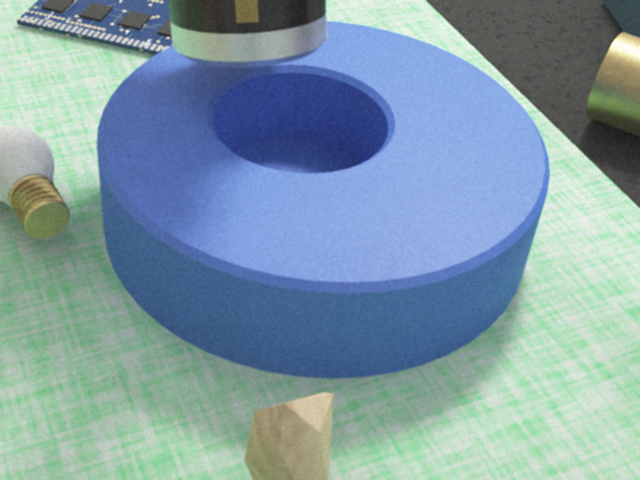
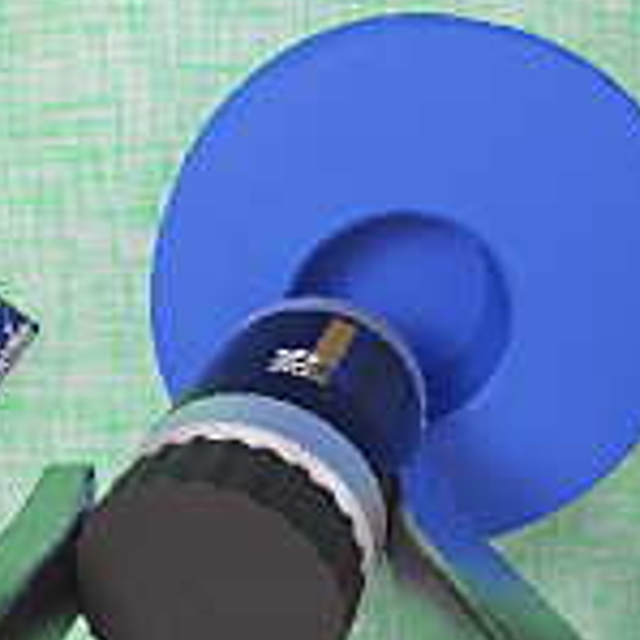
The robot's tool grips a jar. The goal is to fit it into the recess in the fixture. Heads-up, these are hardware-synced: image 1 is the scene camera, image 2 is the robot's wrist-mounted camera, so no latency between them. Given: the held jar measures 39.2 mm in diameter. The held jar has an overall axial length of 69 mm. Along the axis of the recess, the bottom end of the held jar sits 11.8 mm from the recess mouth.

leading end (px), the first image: (250, 47)
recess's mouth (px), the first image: (301, 115)
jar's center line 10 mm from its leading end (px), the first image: (248, 8)
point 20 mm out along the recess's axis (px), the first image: (306, 46)
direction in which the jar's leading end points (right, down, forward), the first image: [0.04, 0.90, 0.44]
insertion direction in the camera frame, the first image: [-0.08, 0.75, 0.66]
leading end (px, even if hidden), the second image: (323, 393)
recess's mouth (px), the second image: (401, 328)
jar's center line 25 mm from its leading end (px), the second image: (289, 452)
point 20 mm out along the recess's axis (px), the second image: (417, 367)
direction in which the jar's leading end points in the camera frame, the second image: [0.25, -0.29, 0.93]
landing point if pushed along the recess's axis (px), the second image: (319, 369)
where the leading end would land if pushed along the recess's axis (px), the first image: (249, 86)

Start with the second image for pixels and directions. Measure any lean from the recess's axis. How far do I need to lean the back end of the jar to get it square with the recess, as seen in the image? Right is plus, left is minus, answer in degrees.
16°

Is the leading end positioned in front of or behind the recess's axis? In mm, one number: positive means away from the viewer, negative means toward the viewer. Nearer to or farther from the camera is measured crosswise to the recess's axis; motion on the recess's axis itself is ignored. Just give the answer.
3

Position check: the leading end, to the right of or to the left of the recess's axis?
left

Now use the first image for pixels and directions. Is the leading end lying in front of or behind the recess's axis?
behind

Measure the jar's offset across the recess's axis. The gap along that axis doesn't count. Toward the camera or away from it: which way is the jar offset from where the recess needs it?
Away
